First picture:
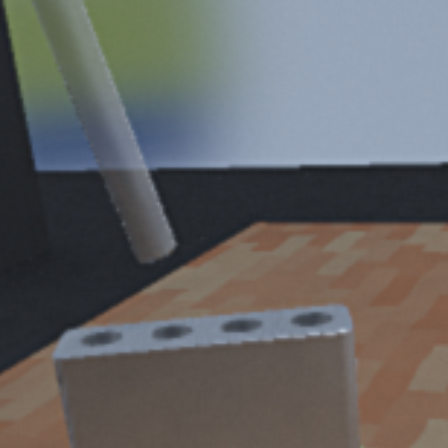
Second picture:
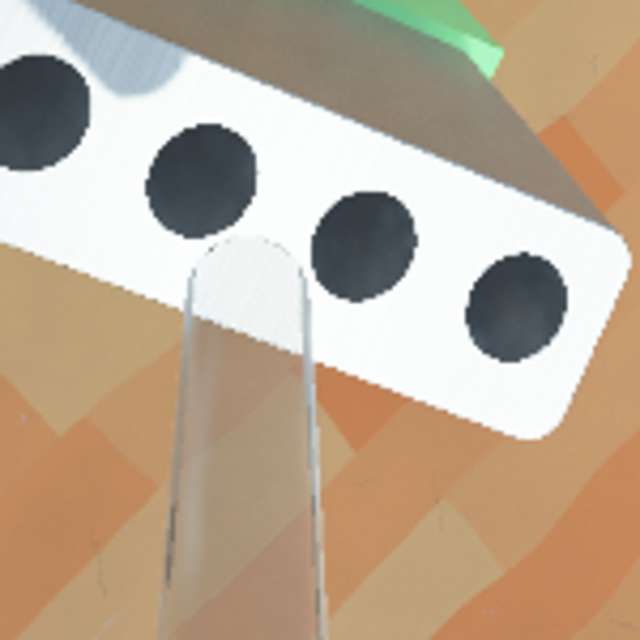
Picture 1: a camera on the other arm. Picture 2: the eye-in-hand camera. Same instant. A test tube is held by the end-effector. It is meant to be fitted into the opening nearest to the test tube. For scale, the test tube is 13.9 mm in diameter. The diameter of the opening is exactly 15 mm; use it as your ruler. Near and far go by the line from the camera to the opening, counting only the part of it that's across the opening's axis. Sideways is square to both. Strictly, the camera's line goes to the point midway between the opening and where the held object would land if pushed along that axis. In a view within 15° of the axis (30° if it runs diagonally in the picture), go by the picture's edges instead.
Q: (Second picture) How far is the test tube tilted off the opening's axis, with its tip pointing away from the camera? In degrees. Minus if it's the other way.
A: 6
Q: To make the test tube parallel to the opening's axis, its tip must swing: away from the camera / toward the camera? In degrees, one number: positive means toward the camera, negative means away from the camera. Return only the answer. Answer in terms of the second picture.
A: 6
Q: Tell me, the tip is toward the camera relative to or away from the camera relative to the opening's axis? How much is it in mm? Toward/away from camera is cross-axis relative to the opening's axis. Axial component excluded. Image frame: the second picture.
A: 2 mm toward
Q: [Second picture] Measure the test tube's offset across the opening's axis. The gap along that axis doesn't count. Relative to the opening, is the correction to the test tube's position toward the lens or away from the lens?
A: Away from the lens
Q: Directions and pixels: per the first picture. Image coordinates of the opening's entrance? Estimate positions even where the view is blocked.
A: (171, 332)
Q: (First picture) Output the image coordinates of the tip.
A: (157, 253)
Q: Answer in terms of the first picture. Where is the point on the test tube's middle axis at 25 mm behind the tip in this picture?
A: (129, 184)
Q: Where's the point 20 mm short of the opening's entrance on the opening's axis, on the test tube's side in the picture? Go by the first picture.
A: (163, 276)
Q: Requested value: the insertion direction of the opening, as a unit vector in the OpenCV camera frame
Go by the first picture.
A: [0.08, 0.91, 0.41]
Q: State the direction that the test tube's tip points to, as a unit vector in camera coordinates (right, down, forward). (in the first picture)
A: [0.29, 0.82, 0.48]
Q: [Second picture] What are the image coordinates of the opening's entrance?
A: (202, 181)
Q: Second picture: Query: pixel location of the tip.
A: (247, 293)
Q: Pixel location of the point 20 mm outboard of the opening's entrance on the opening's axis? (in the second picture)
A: (236, 267)
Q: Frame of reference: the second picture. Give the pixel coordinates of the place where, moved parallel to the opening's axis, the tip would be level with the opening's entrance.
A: (199, 169)
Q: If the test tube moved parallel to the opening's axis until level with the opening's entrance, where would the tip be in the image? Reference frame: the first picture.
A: (168, 331)
